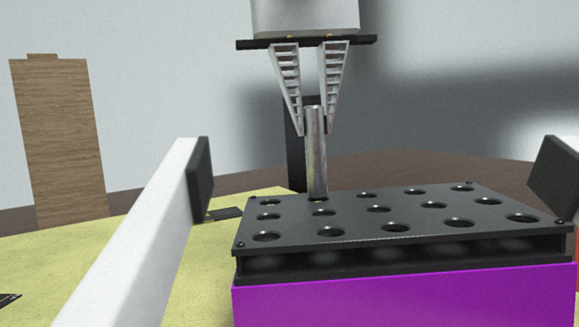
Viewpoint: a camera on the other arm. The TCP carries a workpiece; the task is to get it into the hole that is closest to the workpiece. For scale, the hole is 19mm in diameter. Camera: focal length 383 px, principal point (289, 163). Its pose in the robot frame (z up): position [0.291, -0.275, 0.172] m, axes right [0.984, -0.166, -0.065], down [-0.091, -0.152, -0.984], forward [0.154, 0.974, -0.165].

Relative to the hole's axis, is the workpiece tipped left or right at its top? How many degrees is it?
0°
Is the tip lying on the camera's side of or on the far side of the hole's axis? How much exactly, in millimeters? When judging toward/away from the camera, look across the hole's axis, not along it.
Unclear from this view: somewhere between 3.0 mm to the camera's side and 12.0 mm to the far side. A closer look or another angle would help.
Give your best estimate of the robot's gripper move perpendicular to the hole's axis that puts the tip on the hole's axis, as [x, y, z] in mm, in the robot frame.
[0.2, -0.1, 0.0]
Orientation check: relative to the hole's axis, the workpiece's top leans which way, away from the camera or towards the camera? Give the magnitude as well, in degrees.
0°
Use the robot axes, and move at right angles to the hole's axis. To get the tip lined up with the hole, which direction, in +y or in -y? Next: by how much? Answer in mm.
Unclear from this view: probably between 9.0 mm -y and 2.0 mm +y. A closer look or another angle would help.
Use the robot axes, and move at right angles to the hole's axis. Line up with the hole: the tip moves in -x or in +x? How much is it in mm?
0.2 mm +x
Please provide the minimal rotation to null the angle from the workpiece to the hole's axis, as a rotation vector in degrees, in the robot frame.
[0, 0, 0]
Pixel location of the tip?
(318, 197)
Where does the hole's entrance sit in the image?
(318, 198)
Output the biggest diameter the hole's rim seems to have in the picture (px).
21
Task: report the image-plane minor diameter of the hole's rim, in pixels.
5
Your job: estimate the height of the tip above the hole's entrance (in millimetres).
1.3
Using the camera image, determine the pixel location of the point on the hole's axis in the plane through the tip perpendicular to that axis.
(318, 197)
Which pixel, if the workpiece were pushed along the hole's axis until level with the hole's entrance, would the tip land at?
(318, 198)
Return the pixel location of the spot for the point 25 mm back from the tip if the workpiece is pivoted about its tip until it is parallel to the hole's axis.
(316, 170)
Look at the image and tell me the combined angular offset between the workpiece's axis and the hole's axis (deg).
0
